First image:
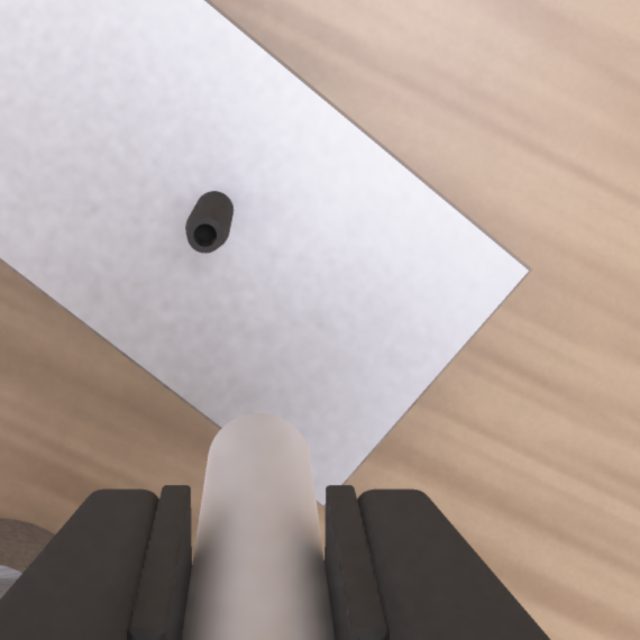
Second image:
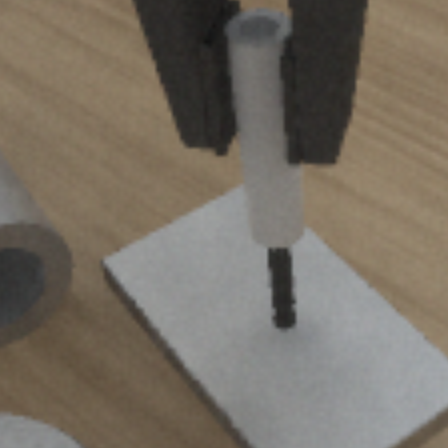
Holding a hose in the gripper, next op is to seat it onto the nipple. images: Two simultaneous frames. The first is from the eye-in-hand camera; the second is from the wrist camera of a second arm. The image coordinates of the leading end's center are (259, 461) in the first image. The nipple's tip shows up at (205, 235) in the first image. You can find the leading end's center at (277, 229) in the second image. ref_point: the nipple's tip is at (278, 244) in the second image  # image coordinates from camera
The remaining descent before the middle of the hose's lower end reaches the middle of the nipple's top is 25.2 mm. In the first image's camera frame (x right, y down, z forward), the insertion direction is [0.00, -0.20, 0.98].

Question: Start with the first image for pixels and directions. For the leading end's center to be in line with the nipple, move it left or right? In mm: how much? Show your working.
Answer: Leading end at (259, 461), nipple at (205, 235)
Gap along the axis ≈ 25.2 mm
Pushed straight on, it lands at (258, 386)
Its miss has a component of 53.0 px right
Scale that way ≈ 8.43 px/mm
Offset = 53.0 / 8.43 = 6.3 mm
=> 6.3 mm left
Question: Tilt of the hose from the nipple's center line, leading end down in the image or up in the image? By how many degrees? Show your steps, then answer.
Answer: Leading end at (259, 461)
30 mm back along its center line: (258, 619)
If it were straight, that would be at (259, 619)
The difference has a component of 0.7 px up in the image
At about 13.64 px/mm, that's 0.7 / 13.64 = 0.1 mm
Its tail end leans asin(0.1 / 30) = 0° that way
=> 0°
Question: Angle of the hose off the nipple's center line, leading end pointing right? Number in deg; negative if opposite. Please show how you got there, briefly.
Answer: Leading end at (259, 461)
30 mm back along its center line: (258, 619)
If it were straight, that would be at (259, 619)
The difference has a component of 1.1 px left
At about 14.89 px/mm, that's 1.1 / 14.89 = 0.1 mm
Its tail end leans asin(0.1 / 30) = 0° that way
=> 0
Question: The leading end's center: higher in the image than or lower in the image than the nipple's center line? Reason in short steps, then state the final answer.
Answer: Leading end at (259, 461), nipple at (205, 235)
Gap along the axis ≈ 25.2 mm
Pushed straight on, it lands at (258, 386)
Its miss has a component of 151.4 px down in the image
Scale that way ≈ 8.23 px/mm
Offset = 151.4 / 8.23 = 18.4 mm
=> Lower
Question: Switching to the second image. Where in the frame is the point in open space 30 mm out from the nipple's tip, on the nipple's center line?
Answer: (269, 136)
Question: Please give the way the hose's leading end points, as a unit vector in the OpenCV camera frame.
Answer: [0.08, 0.73, 0.68]
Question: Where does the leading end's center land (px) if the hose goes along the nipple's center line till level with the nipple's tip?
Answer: (284, 317)
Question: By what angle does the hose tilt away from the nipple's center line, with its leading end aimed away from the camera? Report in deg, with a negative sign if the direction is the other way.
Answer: 0
